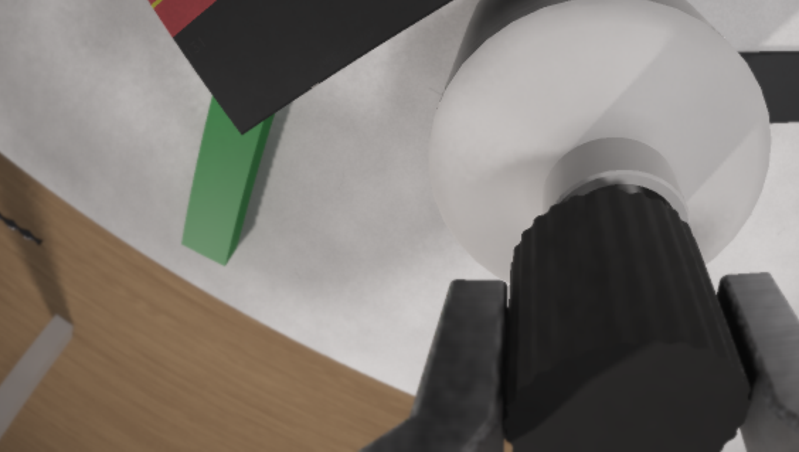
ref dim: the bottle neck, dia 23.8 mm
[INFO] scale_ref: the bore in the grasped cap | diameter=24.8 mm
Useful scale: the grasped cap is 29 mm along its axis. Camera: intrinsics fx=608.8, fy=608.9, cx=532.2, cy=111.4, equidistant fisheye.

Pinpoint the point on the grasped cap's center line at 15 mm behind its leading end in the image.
(616, 339)
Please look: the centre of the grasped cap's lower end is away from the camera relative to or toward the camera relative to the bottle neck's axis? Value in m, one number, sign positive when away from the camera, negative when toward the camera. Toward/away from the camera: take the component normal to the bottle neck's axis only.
0.001
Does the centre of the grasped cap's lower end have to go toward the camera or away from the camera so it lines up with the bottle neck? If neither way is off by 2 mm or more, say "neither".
neither
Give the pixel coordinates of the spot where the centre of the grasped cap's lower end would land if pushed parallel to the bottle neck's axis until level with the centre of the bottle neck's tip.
(601, 247)
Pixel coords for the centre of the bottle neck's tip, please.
(618, 237)
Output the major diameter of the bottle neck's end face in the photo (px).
144 px
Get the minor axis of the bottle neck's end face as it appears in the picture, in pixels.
116 px
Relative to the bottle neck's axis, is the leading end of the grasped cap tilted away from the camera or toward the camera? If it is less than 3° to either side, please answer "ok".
ok
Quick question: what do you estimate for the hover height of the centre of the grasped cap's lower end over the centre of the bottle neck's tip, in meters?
0.006 m
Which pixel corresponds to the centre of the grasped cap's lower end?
(605, 270)
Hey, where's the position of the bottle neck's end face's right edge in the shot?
(688, 222)
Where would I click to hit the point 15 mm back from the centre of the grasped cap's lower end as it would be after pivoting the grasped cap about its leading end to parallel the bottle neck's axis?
(616, 339)
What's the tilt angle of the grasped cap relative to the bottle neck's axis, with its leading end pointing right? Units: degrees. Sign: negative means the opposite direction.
0
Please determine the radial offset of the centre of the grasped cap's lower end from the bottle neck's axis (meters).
0.003 m
